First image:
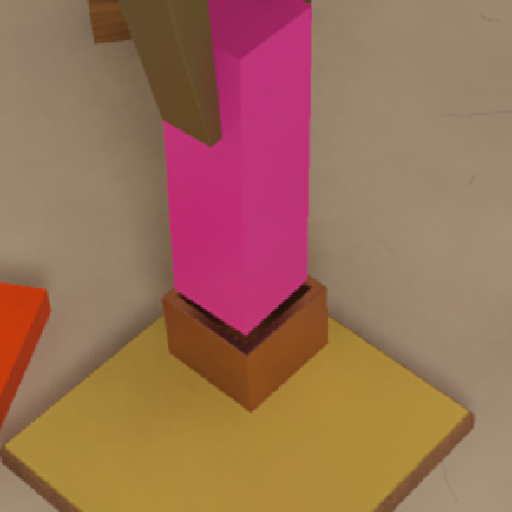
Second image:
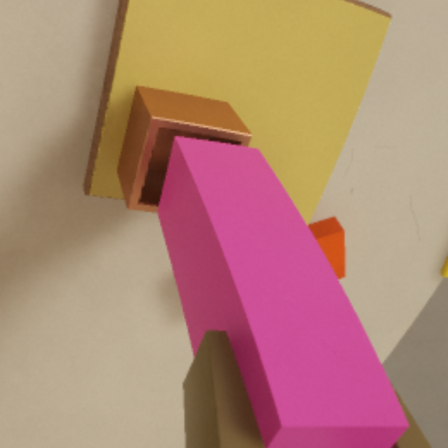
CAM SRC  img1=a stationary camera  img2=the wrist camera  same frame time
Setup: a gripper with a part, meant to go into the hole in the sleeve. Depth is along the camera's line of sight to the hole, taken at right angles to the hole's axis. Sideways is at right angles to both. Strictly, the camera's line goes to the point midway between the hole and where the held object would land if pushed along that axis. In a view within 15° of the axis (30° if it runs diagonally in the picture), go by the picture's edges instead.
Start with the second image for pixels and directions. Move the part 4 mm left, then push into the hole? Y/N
No. Tilt the part's tail end 2° away from the camera, pivoting on its tip. Twist it 3° clockwise, as seen from its tail end. Then make that move, and guide it straight in.

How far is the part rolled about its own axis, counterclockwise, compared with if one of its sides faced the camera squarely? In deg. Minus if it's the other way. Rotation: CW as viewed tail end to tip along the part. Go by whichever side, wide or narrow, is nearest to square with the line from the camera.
-36
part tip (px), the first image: (241, 284)
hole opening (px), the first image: (244, 291)
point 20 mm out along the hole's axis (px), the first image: (240, 243)
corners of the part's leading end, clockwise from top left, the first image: (174, 288), (236, 235), (307, 279), (245, 335)
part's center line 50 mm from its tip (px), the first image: (238, 153)
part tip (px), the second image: (207, 181)
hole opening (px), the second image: (189, 172)
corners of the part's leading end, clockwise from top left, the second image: (174, 136), (258, 148), (235, 221), (157, 212)
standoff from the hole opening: 8 mm
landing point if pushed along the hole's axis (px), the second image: (200, 168)
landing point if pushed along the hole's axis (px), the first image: (242, 302)

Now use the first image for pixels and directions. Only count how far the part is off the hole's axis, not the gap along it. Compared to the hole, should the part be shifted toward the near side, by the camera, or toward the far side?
Toward the far side, 4 mm.
